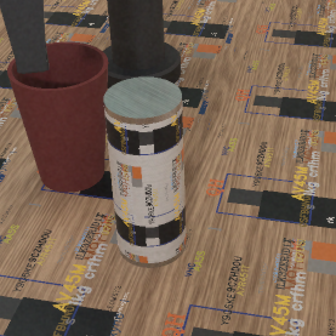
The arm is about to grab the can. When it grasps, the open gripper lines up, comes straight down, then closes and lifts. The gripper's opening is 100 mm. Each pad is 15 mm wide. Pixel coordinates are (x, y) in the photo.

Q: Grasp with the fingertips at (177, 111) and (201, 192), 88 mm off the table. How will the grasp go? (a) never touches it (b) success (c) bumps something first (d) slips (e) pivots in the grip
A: d
